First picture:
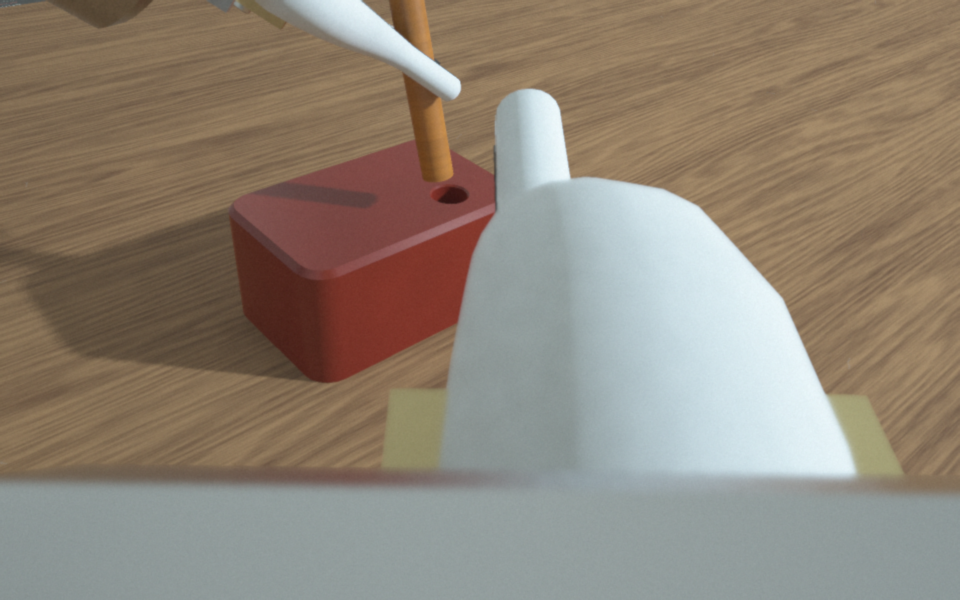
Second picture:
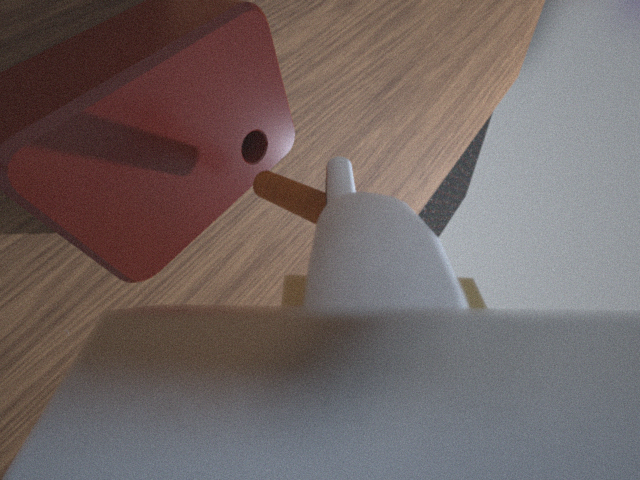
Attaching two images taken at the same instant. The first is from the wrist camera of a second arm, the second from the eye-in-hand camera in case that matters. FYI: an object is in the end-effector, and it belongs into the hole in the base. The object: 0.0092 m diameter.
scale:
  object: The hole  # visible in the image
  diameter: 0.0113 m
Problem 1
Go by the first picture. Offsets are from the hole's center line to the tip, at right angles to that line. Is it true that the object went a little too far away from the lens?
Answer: No
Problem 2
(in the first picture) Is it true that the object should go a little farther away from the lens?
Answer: Yes
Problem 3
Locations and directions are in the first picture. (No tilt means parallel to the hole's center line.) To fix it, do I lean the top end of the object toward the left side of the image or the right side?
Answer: Right side
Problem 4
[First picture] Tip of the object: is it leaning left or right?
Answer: Right.
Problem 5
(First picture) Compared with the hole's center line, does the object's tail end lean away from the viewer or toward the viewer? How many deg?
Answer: 5° away
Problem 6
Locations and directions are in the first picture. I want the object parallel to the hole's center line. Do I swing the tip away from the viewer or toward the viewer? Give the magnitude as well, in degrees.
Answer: 5° away
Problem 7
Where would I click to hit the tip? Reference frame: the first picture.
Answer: (437, 175)
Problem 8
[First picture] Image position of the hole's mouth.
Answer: (449, 193)
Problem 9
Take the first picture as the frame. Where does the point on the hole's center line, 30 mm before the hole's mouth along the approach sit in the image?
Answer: (453, 103)
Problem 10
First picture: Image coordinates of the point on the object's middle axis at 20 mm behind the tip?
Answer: (426, 110)
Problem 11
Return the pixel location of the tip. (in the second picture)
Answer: (264, 184)
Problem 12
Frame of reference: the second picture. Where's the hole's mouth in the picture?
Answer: (255, 147)
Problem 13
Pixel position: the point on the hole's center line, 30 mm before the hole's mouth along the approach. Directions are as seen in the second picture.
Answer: (323, 176)
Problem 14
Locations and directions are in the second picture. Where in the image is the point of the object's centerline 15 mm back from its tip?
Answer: (293, 196)
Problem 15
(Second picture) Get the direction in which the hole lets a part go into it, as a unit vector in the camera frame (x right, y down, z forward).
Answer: [-0.79, -0.42, 0.45]
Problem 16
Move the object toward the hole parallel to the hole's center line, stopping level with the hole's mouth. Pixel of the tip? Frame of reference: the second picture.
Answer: (241, 172)
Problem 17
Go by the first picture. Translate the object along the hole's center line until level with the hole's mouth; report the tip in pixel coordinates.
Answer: (436, 208)
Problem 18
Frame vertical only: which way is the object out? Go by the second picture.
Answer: Toward the bottom
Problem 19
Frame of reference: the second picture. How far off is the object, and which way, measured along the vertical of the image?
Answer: 9.9 mm toward the bottom
